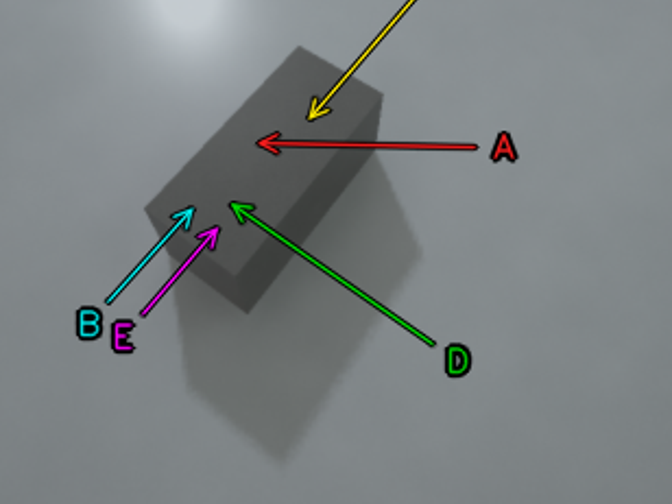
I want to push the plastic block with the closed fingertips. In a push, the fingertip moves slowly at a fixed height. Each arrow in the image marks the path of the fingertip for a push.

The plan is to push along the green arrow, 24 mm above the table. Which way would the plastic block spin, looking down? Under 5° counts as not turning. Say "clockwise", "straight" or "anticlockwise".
clockwise
